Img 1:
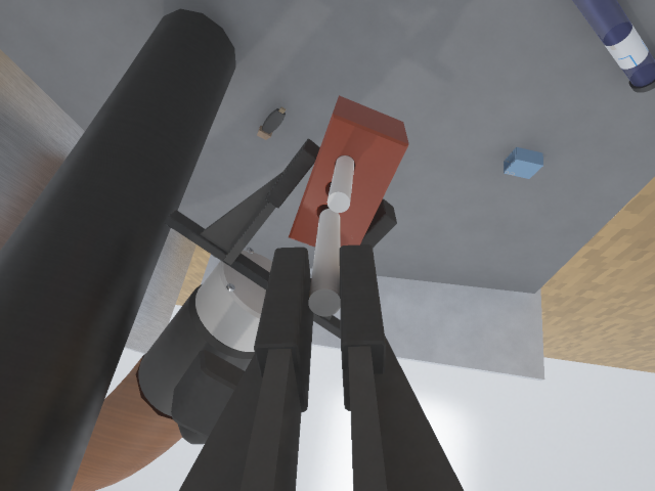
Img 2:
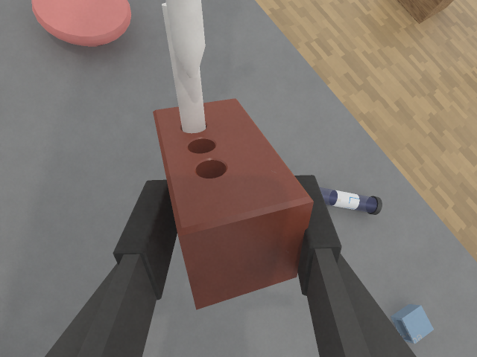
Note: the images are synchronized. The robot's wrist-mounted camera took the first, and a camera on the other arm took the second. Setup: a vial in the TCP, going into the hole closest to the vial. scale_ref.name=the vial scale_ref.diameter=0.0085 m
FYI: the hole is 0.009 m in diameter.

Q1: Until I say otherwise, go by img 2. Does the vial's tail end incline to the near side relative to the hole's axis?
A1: No
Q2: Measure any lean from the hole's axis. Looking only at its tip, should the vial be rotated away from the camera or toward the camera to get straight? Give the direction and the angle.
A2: Away from the camera, 9°
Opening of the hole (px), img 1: [334, 190]
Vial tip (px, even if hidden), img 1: [330, 212]
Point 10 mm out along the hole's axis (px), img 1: [333, 199]
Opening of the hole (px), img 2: [201, 144]
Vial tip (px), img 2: [192, 77]
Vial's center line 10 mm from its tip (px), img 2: [187, 36]
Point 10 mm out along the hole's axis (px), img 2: [198, 117]
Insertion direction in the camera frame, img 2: [0.00, 0.76, 0.65]
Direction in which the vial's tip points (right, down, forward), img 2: [0.03, 0.85, 0.53]
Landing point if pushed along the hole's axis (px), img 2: [201, 145]
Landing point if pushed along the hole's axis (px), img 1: [334, 190]
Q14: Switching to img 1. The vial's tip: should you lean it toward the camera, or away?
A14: toward
